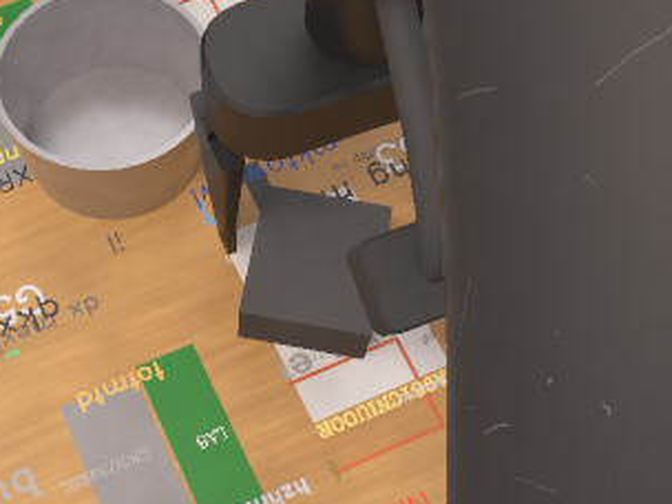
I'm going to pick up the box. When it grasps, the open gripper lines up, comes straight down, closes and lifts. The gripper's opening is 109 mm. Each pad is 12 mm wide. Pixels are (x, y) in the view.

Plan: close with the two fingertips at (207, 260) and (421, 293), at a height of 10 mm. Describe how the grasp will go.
It's held firmly, and lifts cleanly.
